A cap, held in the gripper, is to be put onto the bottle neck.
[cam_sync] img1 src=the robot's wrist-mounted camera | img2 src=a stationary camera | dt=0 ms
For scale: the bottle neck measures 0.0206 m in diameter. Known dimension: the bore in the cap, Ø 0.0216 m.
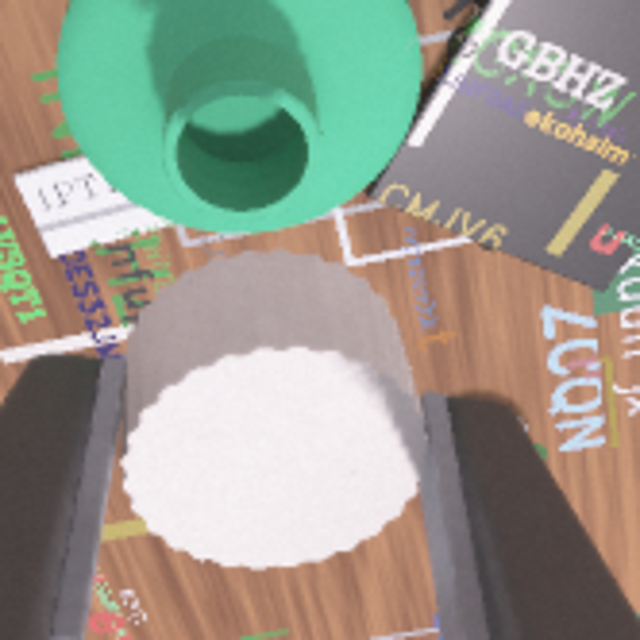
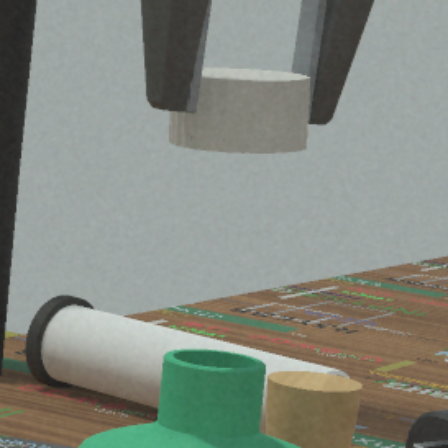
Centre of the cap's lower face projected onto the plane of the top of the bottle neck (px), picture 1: (252, 145)
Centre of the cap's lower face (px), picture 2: (237, 144)
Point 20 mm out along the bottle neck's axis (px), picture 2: (225, 260)

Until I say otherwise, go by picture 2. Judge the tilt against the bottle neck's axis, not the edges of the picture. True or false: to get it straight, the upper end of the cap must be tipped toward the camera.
False

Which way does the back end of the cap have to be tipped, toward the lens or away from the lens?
Away from the lens
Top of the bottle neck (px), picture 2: (215, 359)
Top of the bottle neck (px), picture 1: (242, 155)

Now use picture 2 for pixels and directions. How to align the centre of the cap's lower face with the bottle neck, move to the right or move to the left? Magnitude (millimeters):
Left, 0.2 mm
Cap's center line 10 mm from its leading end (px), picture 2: (240, 93)
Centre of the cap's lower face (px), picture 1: (262, 363)
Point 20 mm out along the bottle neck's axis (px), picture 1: (244, 242)

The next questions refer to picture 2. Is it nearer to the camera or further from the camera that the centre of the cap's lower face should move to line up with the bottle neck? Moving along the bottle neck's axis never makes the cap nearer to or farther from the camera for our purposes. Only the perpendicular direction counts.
Further

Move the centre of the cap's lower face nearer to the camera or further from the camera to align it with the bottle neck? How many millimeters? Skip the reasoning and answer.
Further, 2.0 mm
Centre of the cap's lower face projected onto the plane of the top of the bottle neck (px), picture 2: (215, 361)

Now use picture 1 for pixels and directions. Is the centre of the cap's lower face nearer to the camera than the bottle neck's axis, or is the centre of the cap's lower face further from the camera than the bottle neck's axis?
Nearer

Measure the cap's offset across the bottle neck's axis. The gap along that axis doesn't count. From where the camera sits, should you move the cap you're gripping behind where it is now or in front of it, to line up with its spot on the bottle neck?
Behind
